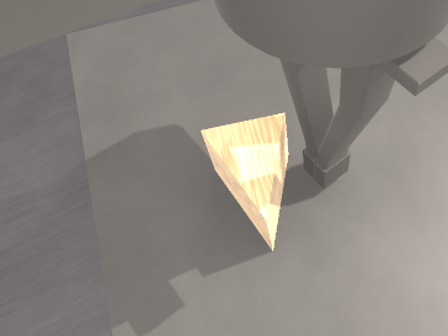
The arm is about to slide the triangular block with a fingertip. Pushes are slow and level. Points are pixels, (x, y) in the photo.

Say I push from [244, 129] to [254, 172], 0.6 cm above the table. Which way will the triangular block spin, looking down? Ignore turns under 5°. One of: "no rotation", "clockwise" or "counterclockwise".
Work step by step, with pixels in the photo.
In the photo, it goes mostly down.
The center of mass is at [254, 172]. Projected to the push's height, it's at [257, 184].
The push's line passes through the center of mass.
Pushing down, through the center of mass, slides it with almost no turn.
Answer: no rotation
